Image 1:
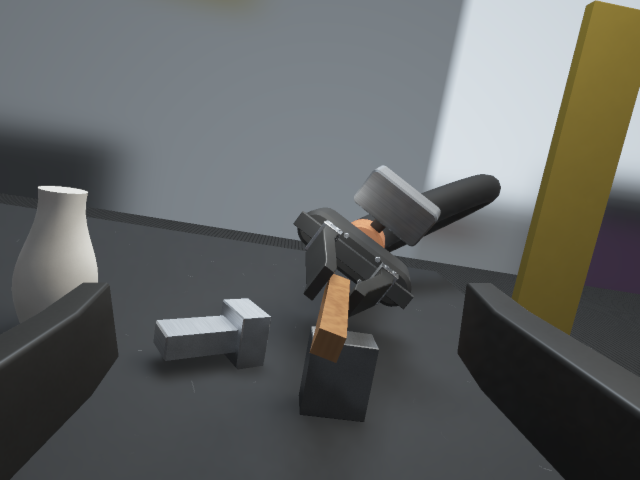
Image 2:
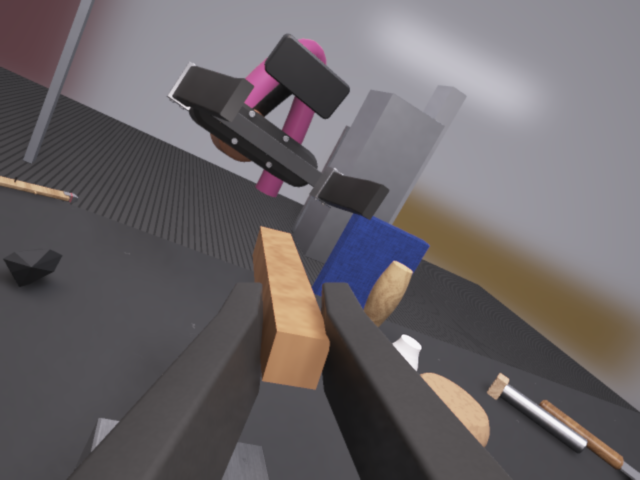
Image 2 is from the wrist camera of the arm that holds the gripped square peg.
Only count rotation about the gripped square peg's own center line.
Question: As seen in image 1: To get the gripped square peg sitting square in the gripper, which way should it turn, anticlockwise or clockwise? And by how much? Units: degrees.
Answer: Clockwise, 16°

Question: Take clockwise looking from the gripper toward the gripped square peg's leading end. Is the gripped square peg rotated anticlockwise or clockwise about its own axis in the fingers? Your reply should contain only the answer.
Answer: Clockwise

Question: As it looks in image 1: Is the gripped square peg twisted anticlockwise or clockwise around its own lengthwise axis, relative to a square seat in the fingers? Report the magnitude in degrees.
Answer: Anticlockwise, 16°

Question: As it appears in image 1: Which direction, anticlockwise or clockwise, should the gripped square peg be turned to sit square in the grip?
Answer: Clockwise
